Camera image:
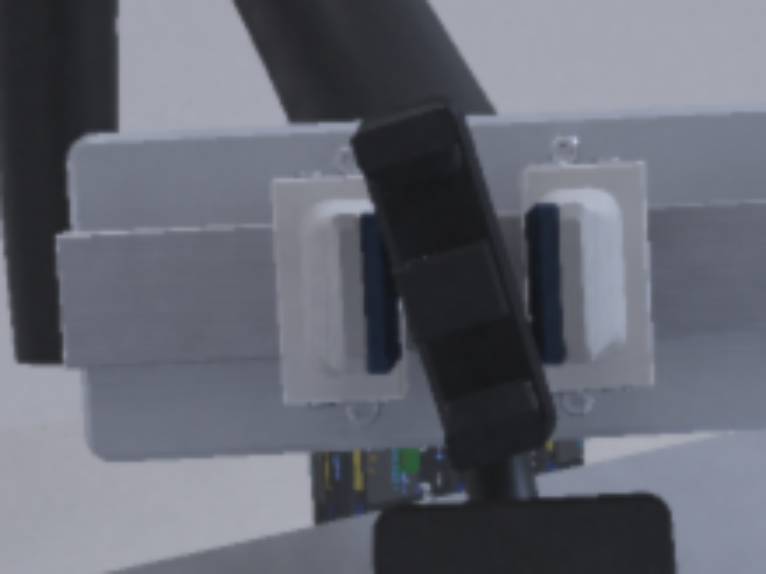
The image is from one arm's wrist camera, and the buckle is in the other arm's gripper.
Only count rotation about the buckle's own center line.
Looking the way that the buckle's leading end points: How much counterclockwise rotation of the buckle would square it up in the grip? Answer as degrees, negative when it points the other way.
14
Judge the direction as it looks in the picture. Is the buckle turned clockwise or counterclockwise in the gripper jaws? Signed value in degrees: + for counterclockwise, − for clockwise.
14
